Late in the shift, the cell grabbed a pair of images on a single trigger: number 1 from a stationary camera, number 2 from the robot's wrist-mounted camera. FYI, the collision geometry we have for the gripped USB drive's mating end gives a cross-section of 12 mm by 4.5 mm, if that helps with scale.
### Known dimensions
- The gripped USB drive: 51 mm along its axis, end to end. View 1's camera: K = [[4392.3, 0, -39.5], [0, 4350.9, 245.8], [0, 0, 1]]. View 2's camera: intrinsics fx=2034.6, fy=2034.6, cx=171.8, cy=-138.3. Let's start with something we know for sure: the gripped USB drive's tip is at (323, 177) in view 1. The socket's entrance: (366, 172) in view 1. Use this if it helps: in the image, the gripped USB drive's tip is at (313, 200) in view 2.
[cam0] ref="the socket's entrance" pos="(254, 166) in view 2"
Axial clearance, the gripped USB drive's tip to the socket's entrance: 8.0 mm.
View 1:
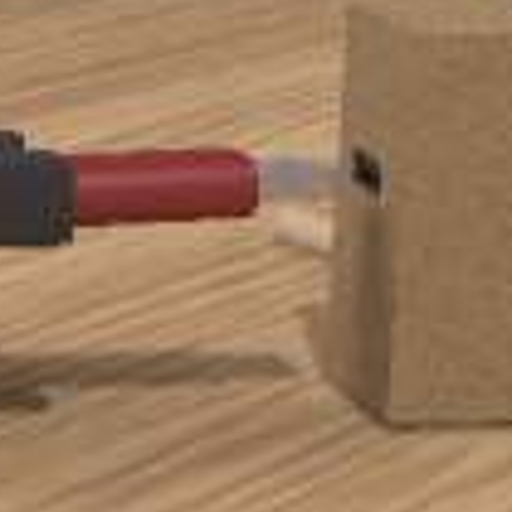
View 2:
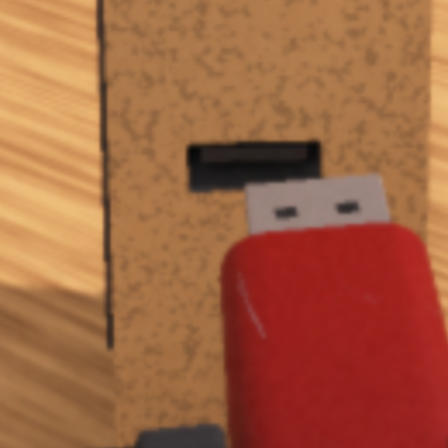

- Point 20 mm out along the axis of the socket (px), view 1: (233, 173)
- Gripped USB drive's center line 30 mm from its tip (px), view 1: (119, 188)
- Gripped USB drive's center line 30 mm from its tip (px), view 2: (343, 399)
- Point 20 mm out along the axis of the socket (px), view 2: (268, 270)
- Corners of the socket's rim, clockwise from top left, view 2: (186, 143), (322, 140), (322, 189), (187, 192)
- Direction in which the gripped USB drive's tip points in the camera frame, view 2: [-0.01, -0.33, 0.94]
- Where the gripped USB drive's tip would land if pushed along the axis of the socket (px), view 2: (306, 161)
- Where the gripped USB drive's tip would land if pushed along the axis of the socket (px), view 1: (377, 177)

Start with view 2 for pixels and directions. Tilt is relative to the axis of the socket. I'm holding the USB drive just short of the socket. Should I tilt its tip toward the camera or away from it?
Away from the camera.

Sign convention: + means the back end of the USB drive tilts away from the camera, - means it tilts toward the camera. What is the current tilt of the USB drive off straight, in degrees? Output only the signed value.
+3

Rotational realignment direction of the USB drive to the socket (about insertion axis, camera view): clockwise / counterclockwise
clockwise

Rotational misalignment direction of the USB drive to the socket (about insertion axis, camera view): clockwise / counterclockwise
counterclockwise

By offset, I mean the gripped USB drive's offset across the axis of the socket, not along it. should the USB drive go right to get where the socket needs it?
no

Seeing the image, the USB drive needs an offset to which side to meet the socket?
The left

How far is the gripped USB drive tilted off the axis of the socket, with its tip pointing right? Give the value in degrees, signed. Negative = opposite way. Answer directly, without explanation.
1

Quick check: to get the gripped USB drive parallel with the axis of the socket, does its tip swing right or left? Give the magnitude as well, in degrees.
Left, 1°
